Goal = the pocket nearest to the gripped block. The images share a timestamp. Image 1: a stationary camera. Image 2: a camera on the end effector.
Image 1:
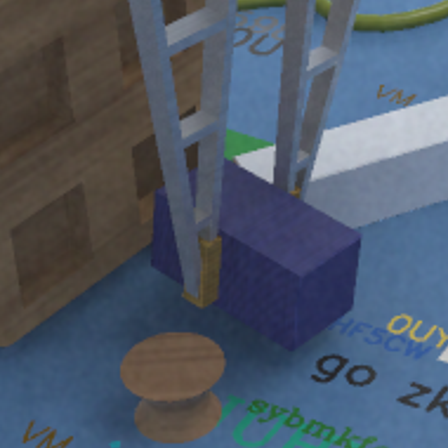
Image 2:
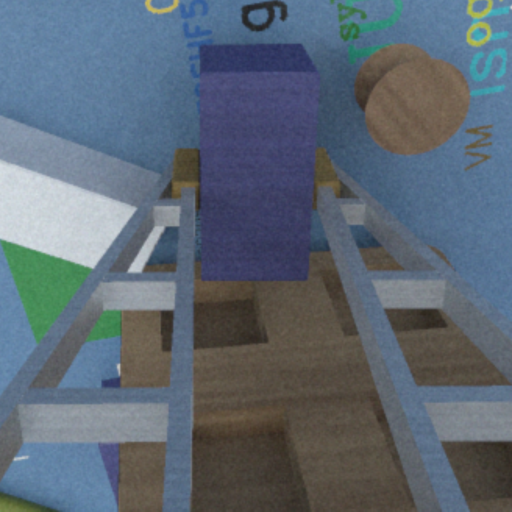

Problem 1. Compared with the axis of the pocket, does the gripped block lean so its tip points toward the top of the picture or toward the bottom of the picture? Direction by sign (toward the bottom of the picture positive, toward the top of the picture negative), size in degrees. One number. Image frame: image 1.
-5
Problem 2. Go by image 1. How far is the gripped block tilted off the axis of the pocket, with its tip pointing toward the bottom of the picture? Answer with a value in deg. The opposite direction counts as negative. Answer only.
-5
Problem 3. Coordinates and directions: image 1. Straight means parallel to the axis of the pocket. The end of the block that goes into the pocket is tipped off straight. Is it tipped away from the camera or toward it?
toward
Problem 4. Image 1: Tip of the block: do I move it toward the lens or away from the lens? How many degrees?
Away from the lens, 3°
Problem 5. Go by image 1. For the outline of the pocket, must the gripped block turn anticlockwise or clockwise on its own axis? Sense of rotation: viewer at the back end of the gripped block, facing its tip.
anticlockwise
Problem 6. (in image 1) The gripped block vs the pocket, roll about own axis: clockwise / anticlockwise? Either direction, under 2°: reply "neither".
clockwise
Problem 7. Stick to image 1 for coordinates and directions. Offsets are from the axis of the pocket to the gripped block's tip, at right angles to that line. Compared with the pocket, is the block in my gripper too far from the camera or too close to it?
It's too close to the camera.
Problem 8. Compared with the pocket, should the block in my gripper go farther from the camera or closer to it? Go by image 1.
It should go farther from the camera.
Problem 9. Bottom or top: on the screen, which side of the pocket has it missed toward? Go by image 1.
bottom
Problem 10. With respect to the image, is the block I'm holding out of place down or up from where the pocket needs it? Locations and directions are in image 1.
down
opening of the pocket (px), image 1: (168, 165)
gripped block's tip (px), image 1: (183, 209)
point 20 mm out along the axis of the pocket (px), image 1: (219, 187)
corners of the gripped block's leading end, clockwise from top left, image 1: (154, 191), (216, 156), (211, 226), (151, 262)
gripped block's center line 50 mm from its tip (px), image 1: (317, 287)
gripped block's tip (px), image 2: (250, 254)
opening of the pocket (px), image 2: (210, 310)
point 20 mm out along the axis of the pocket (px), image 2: (208, 251)
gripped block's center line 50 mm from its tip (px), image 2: (254, 73)
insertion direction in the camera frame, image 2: [0.03, 0.89, 0.46]
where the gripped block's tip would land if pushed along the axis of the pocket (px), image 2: (250, 301)
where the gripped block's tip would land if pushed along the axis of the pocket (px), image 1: (142, 190)
